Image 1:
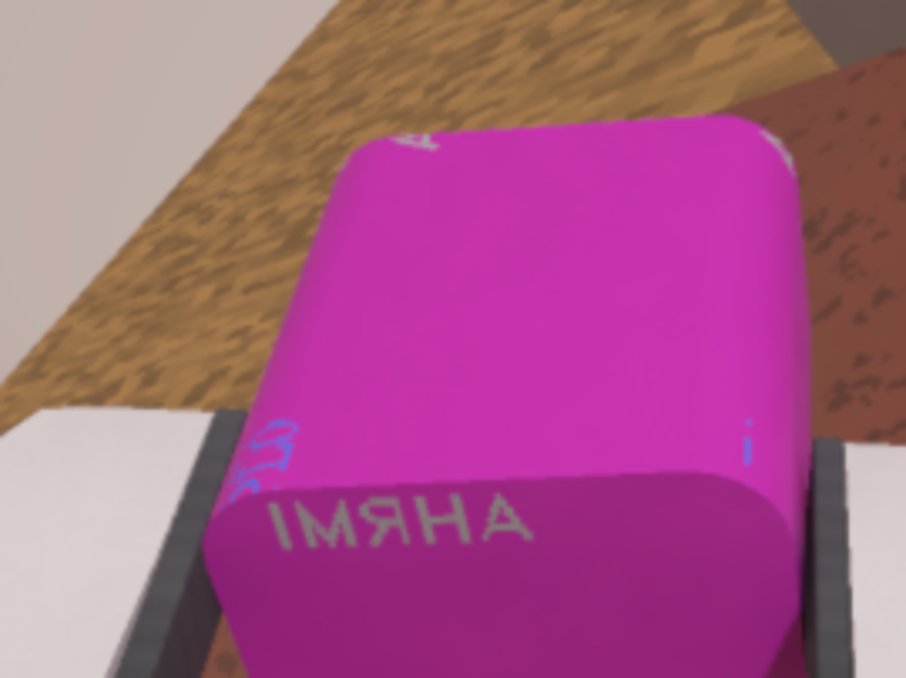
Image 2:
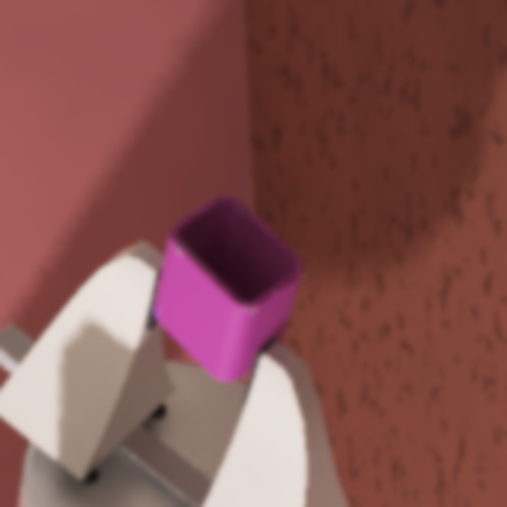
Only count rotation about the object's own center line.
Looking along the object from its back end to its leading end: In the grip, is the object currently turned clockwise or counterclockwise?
Counterclockwise

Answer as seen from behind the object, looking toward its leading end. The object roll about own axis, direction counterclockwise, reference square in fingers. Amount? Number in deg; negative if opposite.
8

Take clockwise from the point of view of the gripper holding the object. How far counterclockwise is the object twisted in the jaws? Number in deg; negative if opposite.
8

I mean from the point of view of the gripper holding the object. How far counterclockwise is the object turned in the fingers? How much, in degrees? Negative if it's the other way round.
8

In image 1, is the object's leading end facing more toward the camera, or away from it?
Away
